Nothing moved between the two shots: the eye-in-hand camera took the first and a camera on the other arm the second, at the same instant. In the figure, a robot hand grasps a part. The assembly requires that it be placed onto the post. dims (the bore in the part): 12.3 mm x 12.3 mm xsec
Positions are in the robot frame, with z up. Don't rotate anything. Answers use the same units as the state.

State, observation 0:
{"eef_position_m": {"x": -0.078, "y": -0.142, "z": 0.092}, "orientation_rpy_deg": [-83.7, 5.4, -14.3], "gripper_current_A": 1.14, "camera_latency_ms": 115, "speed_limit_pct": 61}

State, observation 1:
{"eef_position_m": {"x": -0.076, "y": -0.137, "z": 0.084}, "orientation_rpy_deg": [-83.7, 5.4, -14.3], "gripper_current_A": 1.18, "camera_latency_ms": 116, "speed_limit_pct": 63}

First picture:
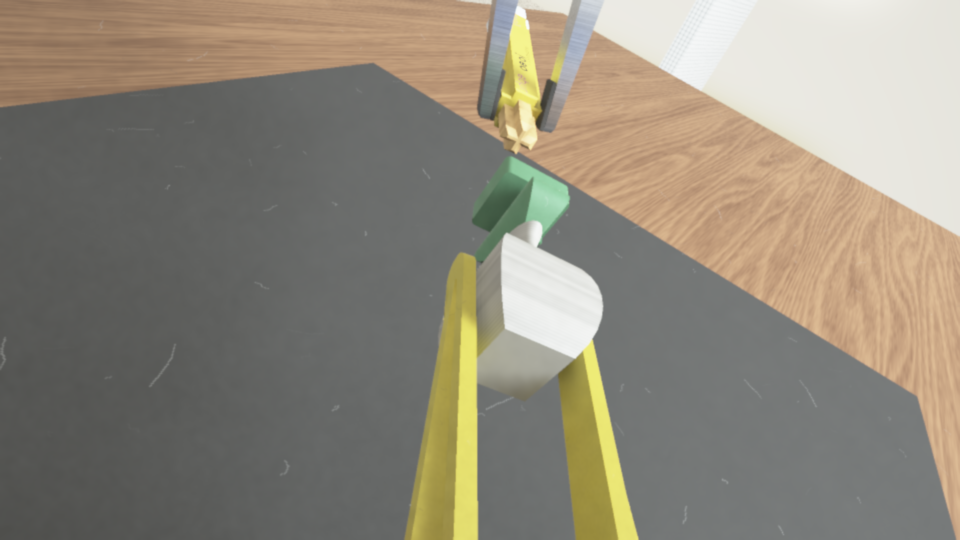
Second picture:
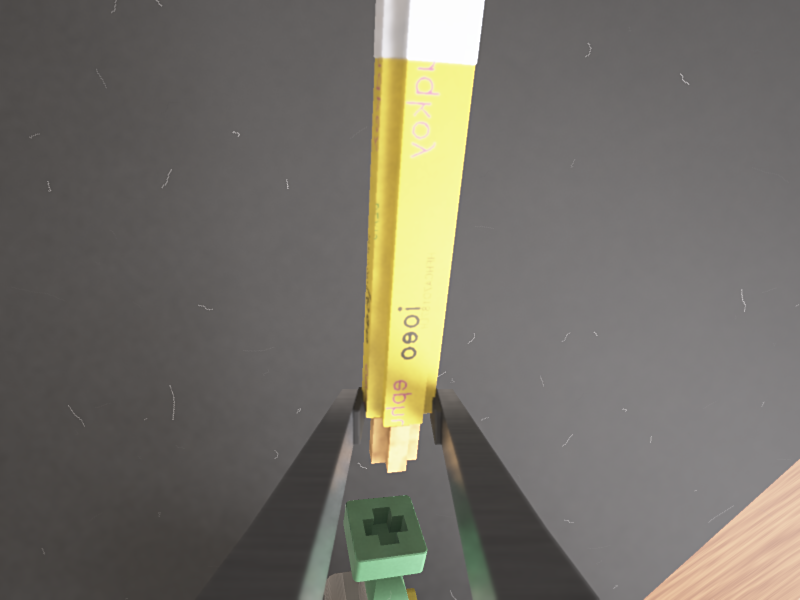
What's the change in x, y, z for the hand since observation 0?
{"x": 0.002, "y": 0.005, "z": -0.008}
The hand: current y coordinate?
-0.137 m
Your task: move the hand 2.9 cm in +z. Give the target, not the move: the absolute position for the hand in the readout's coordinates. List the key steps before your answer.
Now at {"x": -0.076, "y": -0.137, "z": 0.084}
Move by {"x": 0.000, "y": 0.000, "z": 0.029}
x: -0.076 + 0.000 = -0.076
y: -0.137 + 0.000 = -0.137
z: 0.084 + 0.029 = 0.113
Final answer: {"x": -0.076, "y": -0.137, "z": 0.113}
